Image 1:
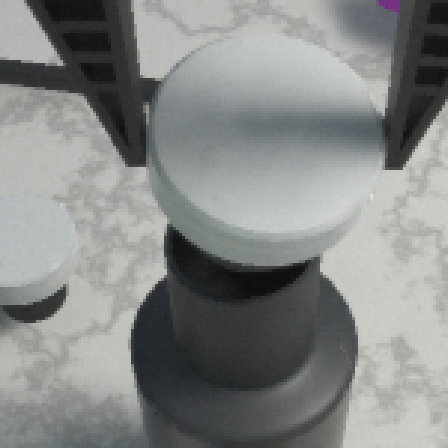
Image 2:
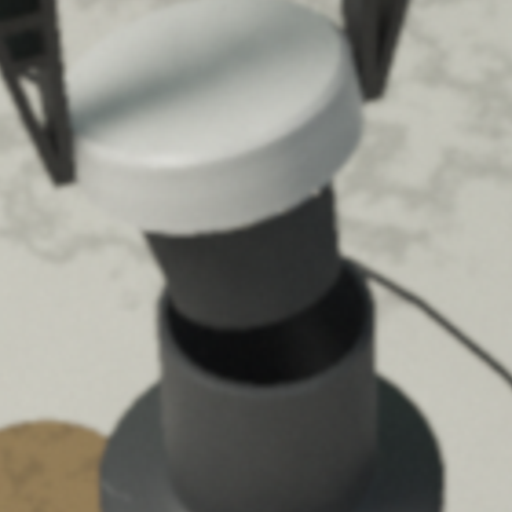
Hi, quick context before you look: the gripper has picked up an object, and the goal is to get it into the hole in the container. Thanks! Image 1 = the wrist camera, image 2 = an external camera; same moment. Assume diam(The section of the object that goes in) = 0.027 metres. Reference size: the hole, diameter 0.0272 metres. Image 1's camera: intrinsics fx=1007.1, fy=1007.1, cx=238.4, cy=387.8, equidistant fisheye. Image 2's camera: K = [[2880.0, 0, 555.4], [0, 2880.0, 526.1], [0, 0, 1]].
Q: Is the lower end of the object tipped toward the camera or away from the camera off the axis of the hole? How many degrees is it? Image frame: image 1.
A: away, 14°
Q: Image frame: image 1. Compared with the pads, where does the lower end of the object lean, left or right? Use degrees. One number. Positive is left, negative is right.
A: +6
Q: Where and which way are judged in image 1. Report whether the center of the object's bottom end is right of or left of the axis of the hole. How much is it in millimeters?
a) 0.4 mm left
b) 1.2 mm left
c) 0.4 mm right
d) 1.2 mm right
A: d
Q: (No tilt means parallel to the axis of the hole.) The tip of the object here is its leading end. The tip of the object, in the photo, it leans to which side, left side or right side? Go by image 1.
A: left
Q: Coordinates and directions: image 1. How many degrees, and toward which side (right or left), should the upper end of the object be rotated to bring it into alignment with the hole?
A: 6° to the left
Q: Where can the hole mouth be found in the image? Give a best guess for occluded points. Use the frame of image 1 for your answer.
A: [242, 239]
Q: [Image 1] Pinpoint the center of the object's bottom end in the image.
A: [248, 213]
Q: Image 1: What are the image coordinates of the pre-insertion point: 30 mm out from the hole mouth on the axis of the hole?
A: [240, 129]
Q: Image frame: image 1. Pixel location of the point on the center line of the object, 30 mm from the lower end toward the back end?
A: [268, 133]
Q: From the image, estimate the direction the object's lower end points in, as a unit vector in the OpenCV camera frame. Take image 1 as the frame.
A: [-0.09, 0.26, 0.96]
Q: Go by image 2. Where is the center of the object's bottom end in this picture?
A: [256, 273]
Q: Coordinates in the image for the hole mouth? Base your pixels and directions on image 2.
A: [266, 310]
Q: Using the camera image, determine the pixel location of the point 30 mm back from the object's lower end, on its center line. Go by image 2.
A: [204, 83]
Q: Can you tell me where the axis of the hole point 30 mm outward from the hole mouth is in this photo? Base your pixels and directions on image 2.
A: [260, 151]
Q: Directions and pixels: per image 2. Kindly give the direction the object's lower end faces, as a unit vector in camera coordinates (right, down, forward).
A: [0.15, 0.74, 0.66]
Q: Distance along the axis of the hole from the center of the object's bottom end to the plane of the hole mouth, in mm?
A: 7.9 mm
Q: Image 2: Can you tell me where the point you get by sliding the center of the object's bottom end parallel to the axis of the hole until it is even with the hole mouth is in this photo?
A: [257, 312]
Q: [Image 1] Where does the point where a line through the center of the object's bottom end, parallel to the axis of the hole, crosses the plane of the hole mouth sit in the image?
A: [249, 240]
